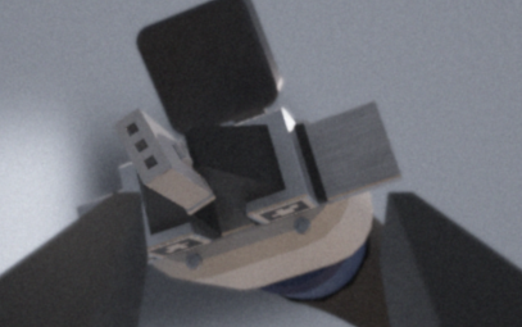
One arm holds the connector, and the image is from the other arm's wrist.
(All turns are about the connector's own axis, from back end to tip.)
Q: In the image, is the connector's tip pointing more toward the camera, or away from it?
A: toward
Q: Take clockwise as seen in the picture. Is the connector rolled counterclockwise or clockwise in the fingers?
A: counterclockwise
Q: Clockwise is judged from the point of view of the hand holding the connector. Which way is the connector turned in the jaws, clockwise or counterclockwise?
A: clockwise
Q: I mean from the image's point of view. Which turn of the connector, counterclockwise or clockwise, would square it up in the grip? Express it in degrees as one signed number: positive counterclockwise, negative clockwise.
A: -15.3
